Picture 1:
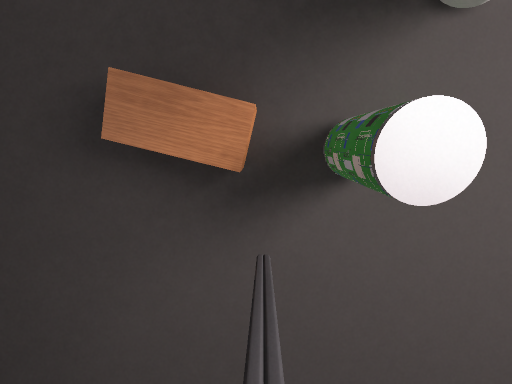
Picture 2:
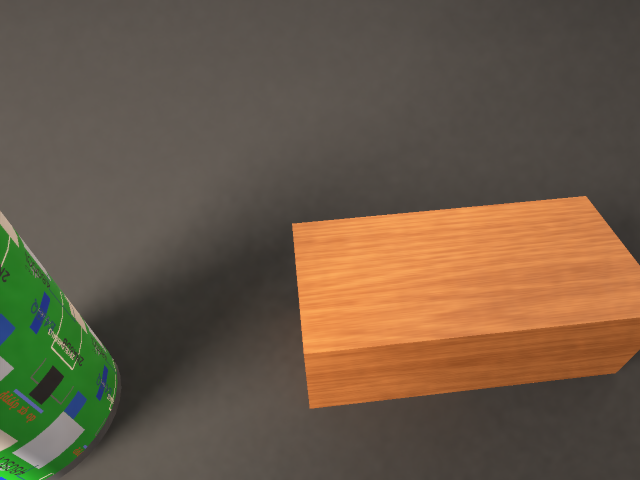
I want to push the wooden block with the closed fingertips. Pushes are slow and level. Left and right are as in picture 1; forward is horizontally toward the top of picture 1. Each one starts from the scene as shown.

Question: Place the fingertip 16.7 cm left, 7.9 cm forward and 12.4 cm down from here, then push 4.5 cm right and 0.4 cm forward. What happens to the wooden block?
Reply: It slides along with almost no turn.

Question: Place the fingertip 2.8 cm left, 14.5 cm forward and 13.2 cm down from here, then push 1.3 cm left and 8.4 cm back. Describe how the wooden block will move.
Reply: It slides, and turns clockwise by about 45° (seen from above).

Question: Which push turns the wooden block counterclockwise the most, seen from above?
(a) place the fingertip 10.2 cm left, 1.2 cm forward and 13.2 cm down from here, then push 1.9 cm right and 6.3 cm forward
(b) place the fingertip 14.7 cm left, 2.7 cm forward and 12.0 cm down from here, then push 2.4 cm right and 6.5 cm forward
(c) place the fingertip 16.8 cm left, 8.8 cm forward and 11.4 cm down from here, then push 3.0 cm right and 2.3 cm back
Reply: (c)

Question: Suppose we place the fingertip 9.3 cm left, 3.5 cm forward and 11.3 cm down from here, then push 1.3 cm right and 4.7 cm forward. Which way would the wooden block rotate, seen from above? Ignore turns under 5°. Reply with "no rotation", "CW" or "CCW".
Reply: no rotation

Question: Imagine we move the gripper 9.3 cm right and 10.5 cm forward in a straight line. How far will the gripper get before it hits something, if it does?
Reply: All the way

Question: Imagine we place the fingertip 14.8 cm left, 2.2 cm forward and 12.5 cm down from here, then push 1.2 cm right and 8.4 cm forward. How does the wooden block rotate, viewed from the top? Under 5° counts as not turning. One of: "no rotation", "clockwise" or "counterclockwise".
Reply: clockwise
